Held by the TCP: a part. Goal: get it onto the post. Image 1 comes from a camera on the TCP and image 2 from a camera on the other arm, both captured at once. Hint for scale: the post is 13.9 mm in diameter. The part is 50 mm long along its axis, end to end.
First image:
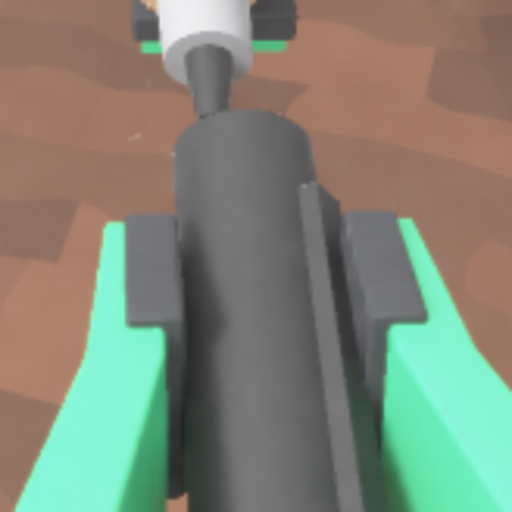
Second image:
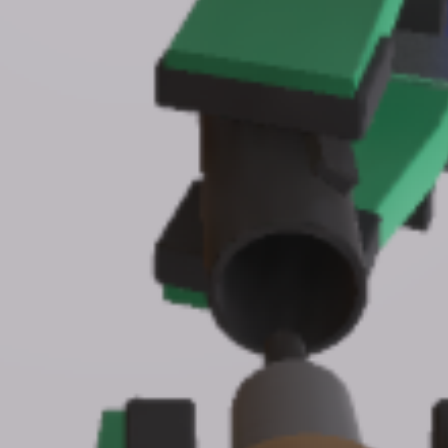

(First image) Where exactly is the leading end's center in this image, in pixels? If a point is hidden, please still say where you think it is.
[241, 150]
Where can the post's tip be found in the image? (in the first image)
[213, 122]
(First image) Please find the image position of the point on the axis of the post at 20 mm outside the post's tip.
[224, 260]
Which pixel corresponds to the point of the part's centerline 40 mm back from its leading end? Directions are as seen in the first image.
[271, 472]
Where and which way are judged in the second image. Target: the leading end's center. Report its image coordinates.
[287, 292]
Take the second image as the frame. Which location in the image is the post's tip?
[283, 346]
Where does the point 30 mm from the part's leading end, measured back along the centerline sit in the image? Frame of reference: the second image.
[270, 152]
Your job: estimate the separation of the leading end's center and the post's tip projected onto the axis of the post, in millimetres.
5.0 mm
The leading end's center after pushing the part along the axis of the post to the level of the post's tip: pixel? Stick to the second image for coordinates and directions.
[291, 320]
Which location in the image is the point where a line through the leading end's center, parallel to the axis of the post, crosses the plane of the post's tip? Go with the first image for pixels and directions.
[238, 118]
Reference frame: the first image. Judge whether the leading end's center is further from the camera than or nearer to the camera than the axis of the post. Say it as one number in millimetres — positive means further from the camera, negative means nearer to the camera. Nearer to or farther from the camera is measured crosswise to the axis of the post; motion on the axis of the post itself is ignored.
-0.4
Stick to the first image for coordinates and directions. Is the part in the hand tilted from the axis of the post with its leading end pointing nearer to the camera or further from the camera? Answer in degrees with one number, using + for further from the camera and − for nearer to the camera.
+1
